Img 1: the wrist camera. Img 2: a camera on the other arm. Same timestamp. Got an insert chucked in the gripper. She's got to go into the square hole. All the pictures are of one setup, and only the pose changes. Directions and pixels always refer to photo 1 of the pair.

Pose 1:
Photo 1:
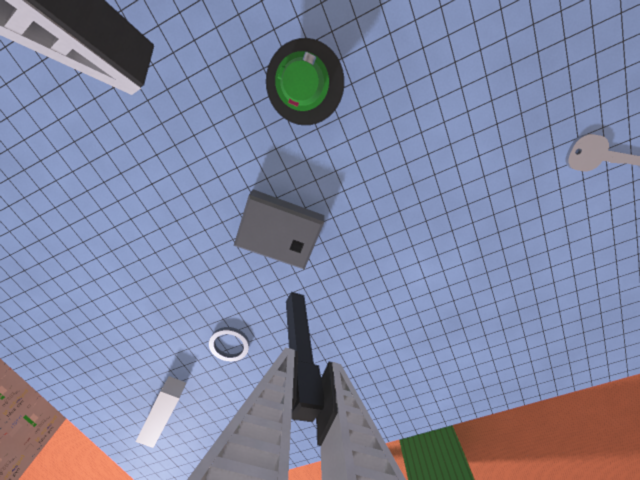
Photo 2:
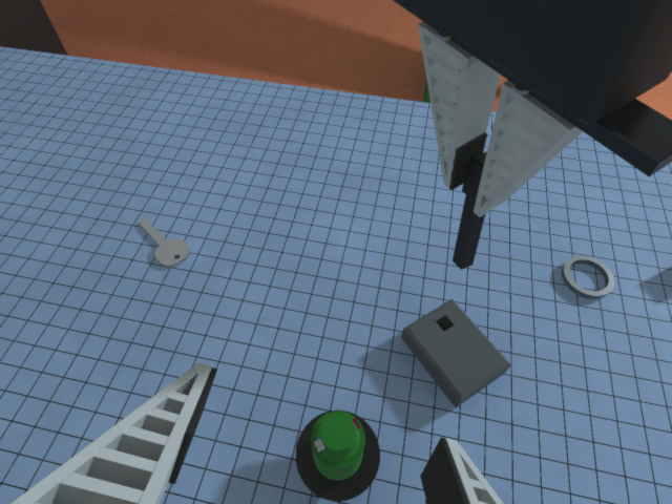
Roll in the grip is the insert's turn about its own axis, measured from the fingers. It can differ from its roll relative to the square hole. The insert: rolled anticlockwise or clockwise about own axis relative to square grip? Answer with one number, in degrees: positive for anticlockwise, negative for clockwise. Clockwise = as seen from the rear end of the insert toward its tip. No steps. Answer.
-5
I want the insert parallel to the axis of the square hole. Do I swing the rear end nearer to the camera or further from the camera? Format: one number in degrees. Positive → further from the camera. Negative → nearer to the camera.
-7
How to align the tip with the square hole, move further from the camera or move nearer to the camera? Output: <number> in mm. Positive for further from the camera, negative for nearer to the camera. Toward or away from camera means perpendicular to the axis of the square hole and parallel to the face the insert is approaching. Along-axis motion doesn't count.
0.8
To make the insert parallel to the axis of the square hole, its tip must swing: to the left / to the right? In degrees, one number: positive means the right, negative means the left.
9

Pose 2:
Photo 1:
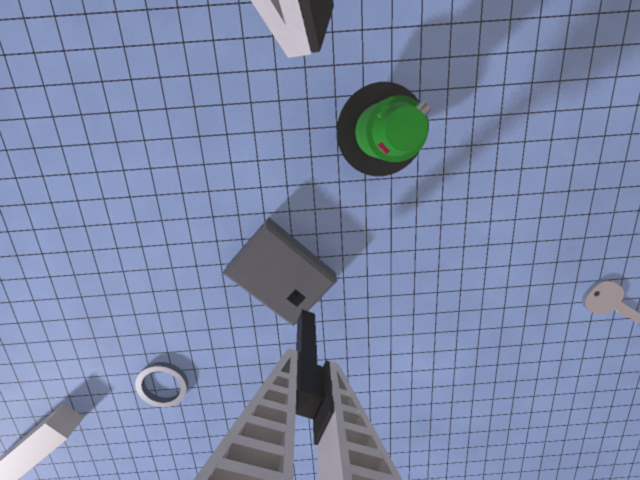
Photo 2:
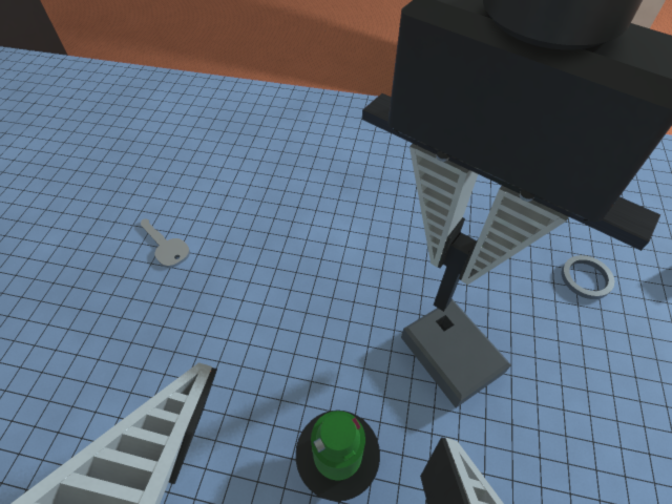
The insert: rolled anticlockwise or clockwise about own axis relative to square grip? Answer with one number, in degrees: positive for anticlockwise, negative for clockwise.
-1
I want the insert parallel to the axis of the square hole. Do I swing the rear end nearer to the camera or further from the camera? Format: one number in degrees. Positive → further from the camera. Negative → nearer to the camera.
0
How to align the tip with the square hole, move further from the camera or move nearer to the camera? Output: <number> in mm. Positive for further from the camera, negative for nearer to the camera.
-1.6
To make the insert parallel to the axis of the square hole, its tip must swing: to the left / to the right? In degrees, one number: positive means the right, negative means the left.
0

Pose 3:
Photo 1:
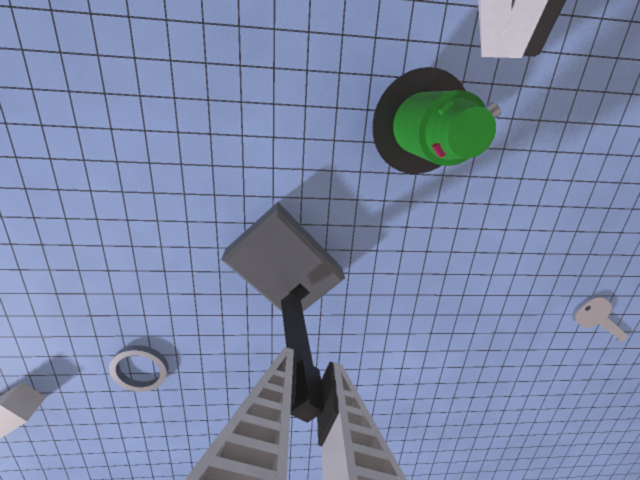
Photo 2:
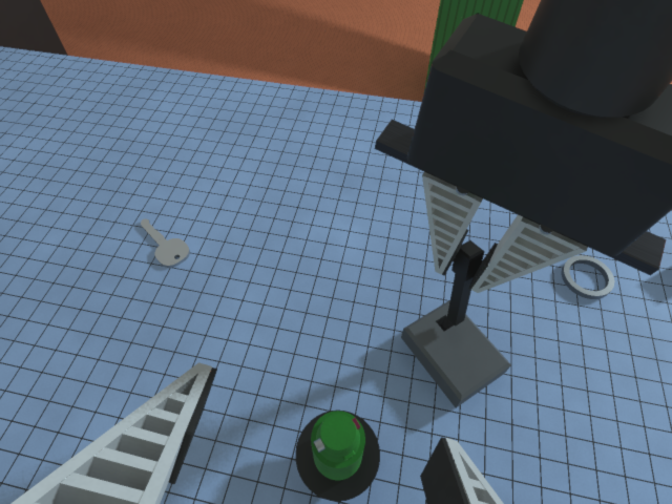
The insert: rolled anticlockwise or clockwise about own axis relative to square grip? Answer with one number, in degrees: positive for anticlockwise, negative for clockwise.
-29
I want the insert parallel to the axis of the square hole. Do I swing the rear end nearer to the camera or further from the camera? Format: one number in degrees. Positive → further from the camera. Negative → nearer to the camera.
-8
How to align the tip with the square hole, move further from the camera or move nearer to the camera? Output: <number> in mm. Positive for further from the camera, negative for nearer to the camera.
0.8
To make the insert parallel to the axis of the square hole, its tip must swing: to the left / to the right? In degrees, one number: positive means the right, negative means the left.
5
